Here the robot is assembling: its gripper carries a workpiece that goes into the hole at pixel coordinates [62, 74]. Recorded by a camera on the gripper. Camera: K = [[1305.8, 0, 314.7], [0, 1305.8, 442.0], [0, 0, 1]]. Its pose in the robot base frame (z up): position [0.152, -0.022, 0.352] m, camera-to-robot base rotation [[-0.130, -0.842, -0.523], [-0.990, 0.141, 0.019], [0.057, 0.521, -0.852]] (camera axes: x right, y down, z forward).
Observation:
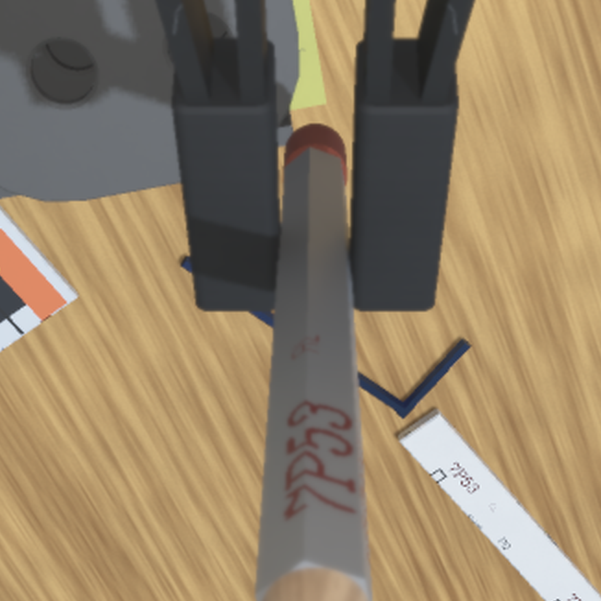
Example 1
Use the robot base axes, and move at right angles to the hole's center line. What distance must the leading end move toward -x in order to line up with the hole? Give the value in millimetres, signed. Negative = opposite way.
-12.0

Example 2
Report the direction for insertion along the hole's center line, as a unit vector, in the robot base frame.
[0.00, 0.00, -1.00]

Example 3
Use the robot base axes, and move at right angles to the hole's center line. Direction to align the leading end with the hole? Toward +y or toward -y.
+y

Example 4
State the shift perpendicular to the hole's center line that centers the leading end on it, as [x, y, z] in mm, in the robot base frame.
[12.0, 35.0, 0.0]

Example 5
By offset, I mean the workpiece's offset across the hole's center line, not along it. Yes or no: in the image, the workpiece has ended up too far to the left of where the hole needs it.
No

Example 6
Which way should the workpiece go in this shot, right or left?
It should go left.

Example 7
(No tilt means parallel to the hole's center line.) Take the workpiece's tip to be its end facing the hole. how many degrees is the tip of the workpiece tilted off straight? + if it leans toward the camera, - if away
-2.1°

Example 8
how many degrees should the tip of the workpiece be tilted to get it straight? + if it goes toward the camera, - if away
+2.1°

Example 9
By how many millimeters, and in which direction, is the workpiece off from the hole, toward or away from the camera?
2.4 mm away from the camera

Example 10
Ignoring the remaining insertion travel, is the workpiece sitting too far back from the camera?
Yes.

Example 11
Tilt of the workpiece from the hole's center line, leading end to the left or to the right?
right

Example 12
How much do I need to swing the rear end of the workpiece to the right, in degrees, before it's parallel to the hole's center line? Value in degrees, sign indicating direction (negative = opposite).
+3.6
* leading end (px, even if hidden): [315, 151]
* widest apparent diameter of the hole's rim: 67 px
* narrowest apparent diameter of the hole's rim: 61 px
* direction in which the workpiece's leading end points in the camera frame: [0.00, -0.48, 0.88]
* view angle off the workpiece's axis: 16.4°
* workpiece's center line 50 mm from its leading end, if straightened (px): [341, 304]
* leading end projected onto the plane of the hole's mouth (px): [309, 119]
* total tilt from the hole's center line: 4.1°
